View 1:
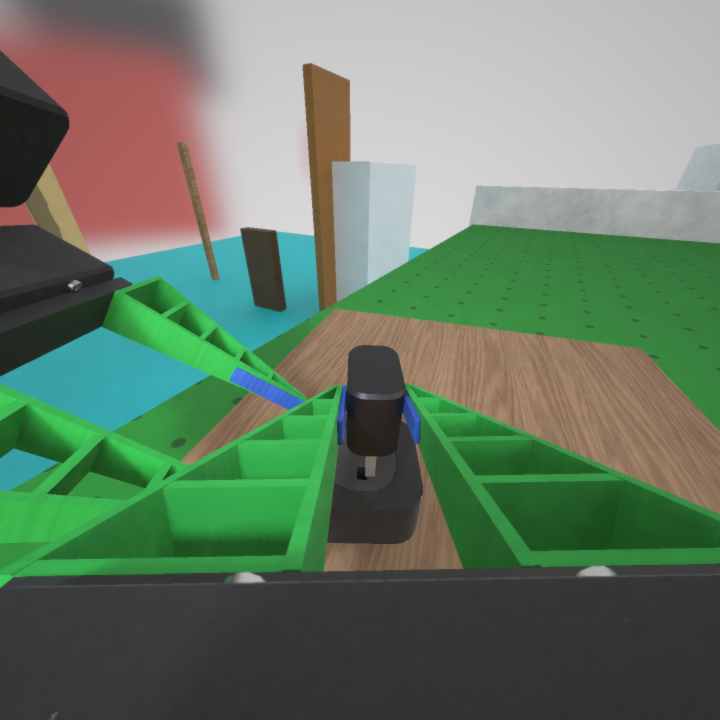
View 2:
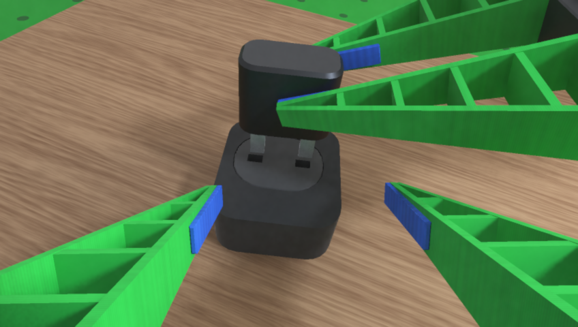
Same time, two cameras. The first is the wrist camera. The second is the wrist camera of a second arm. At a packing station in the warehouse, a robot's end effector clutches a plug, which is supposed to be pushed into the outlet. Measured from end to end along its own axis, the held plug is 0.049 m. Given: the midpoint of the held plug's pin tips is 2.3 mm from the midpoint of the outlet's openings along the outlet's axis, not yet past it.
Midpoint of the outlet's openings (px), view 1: (362, 454)
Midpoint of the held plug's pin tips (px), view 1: (369, 452)
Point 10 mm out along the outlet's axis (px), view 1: (362, 439)
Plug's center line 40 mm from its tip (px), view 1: (373, 385)
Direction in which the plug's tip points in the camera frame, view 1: [-0.03, 0.84, 0.54]
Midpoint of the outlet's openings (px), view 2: (278, 161)
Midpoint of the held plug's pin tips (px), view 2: (281, 152)
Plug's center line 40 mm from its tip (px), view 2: (289, 77)
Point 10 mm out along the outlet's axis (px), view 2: (280, 145)
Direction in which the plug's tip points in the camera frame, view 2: [-0.09, 0.69, 0.72]
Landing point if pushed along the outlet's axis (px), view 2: (281, 156)
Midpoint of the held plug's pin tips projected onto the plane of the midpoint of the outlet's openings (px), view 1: (368, 455)
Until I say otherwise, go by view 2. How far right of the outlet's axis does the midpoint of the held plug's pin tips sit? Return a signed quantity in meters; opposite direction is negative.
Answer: 0.0007
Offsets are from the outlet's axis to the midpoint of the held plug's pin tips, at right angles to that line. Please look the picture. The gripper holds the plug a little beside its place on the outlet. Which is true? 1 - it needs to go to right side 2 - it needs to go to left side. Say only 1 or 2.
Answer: 2
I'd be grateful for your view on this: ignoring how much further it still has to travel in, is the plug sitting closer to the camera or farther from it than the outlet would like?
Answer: farther
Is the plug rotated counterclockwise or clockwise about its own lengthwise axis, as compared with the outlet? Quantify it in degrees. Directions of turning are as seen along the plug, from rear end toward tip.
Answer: Counterclockwise, 2°
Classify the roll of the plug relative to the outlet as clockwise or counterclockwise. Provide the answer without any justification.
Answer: Counterclockwise
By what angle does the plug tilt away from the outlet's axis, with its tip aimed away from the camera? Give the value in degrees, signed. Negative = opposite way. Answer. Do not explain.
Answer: -1
